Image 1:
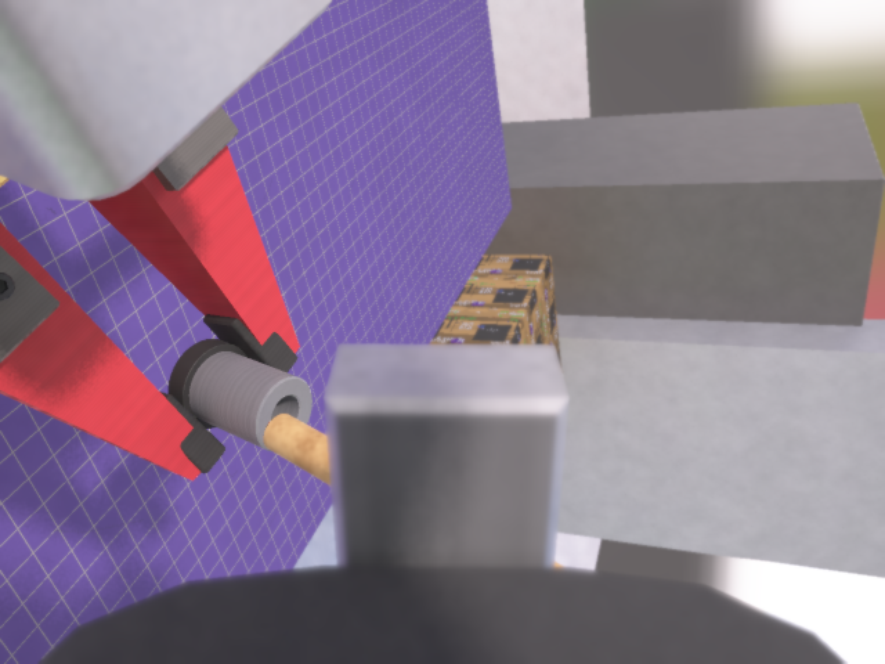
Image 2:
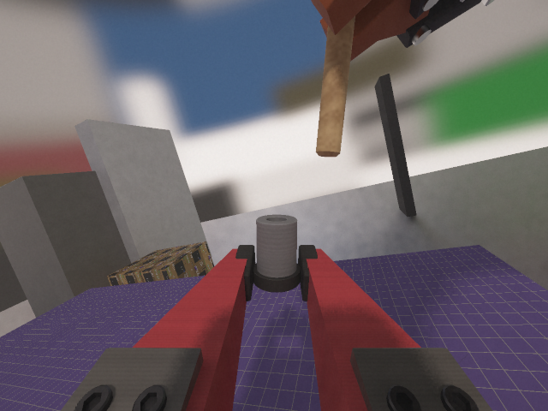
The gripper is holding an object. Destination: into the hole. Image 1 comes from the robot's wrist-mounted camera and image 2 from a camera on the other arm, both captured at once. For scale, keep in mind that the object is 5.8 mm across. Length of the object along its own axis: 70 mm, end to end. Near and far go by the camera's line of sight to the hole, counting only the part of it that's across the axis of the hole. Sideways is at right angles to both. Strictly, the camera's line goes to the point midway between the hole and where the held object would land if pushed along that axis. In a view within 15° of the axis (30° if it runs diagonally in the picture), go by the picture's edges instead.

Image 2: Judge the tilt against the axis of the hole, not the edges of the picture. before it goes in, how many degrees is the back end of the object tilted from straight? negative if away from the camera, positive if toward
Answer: -2.2°
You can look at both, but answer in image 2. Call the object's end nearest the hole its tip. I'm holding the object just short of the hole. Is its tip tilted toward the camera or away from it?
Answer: Toward the camera.
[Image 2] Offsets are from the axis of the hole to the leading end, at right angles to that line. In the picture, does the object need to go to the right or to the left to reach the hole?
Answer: It needs to go to the left.
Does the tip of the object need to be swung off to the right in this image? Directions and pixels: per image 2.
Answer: Yes.
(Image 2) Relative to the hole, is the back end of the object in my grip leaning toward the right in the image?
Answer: Yes
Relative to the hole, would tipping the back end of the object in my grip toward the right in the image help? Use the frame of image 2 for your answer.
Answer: No
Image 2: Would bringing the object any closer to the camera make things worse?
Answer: Yes
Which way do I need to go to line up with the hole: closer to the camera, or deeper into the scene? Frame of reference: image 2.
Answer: Deeper into the scene.
